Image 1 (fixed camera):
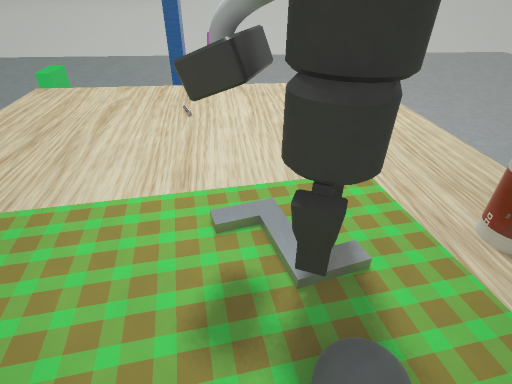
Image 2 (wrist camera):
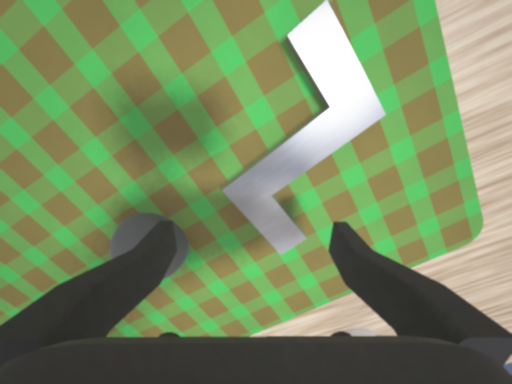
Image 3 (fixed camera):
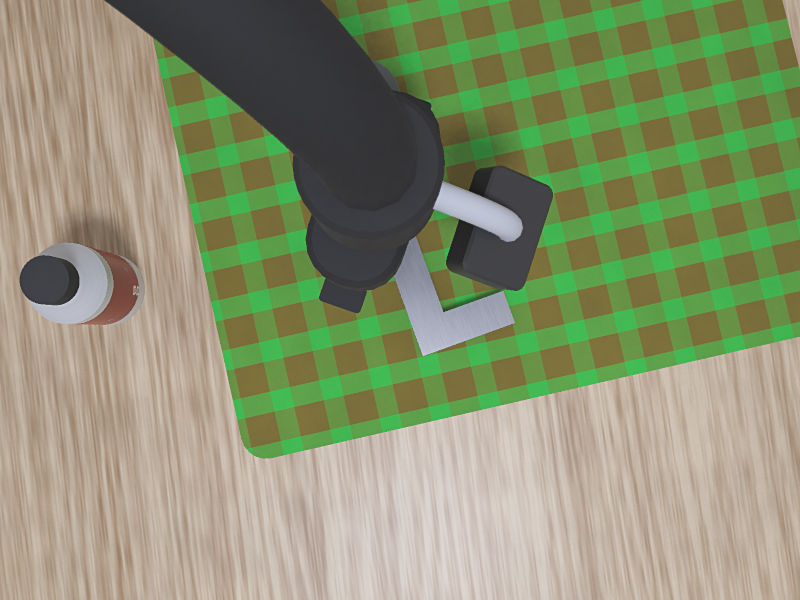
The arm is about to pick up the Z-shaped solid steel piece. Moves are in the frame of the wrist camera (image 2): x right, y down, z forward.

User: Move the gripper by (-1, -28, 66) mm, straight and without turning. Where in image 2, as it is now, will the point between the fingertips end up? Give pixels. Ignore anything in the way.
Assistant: (253, 186)

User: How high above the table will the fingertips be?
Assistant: -22 mm

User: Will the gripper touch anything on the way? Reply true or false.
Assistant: true

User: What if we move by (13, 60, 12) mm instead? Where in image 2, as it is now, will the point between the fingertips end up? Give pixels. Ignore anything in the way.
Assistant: (277, 338)
